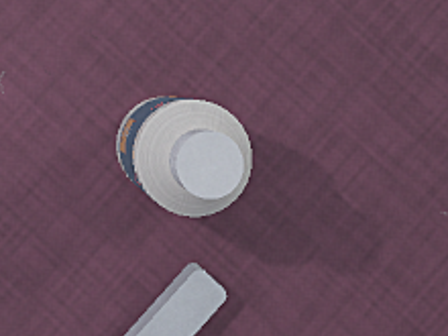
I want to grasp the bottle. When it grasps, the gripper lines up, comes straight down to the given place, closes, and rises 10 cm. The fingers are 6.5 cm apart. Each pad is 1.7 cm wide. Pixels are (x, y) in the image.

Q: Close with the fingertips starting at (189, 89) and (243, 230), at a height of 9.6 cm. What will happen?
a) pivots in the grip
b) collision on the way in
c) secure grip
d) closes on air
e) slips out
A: c
